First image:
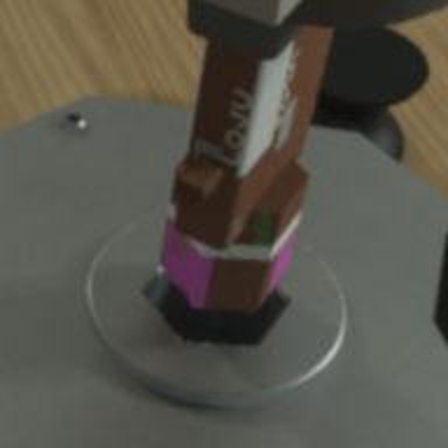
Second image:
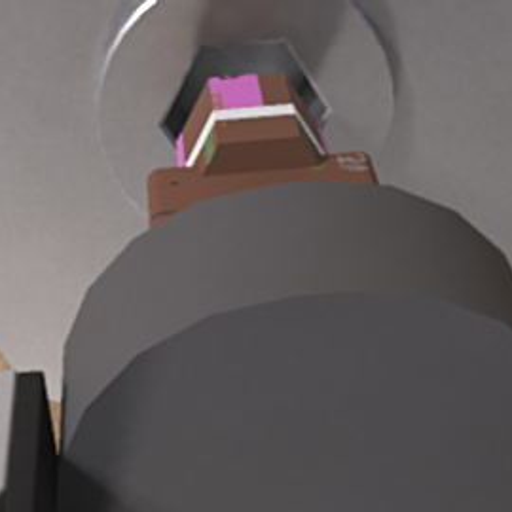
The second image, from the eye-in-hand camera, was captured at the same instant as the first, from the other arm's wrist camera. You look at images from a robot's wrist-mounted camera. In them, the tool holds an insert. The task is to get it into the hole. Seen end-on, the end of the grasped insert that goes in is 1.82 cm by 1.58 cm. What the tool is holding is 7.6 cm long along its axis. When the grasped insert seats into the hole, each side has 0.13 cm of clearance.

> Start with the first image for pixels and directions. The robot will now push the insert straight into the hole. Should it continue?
Yes. It's lined up and straight, so slide it straight in.
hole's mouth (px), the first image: [216, 295]
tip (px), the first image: [221, 272]
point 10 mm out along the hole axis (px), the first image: [226, 247]
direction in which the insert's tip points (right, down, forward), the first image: [-0.03, 0.70, 0.72]
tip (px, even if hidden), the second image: [248, 133]
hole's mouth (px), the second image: [245, 117]
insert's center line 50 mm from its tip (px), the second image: [290, 351]
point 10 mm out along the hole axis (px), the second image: [252, 151]
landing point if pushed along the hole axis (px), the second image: [245, 117]
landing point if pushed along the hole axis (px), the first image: [216, 295]
